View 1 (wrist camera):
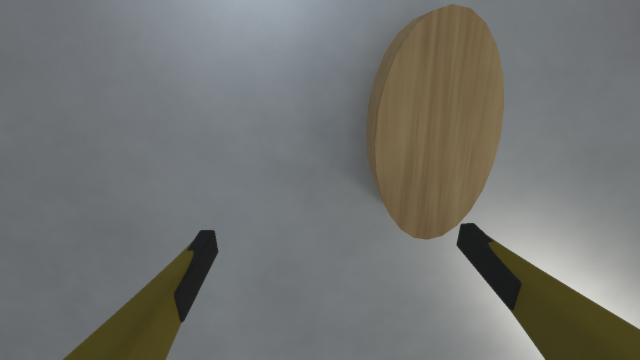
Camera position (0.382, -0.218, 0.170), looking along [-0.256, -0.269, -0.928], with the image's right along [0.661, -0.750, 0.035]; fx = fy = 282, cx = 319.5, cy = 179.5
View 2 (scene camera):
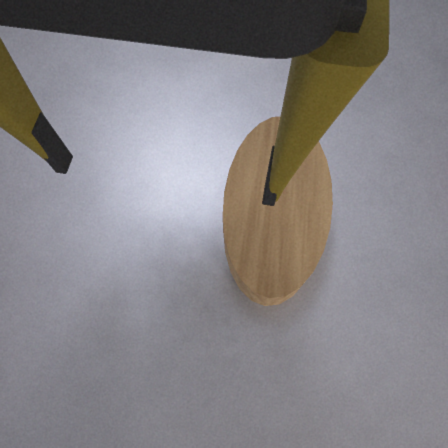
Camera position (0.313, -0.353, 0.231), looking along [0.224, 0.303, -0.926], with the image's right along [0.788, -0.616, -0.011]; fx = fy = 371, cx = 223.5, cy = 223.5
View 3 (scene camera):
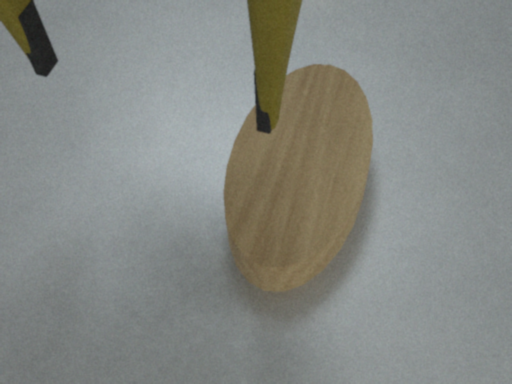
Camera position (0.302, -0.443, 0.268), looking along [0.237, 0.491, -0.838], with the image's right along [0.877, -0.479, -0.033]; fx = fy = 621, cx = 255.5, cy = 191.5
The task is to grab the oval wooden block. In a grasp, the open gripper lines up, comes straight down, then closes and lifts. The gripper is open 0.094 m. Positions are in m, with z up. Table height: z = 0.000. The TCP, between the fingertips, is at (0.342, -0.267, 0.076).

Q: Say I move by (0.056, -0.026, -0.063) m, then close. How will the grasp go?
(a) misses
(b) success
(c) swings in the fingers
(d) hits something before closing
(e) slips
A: b

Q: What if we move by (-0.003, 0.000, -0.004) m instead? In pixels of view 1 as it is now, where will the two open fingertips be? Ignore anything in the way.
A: (215, 240) and (448, 234)

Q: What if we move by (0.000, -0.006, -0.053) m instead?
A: (254, 193) and (419, 189)

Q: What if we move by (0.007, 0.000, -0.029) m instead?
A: (243, 197) and (439, 192)

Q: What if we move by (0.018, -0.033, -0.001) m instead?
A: (312, 255) and (539, 248)

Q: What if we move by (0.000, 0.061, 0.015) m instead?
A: (14, 152) and (352, 146)

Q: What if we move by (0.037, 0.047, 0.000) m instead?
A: (154, 78) and (456, 75)

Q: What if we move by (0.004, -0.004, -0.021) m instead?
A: (243, 213) and (447, 208)

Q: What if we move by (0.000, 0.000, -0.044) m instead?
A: (242, 193) and (417, 189)
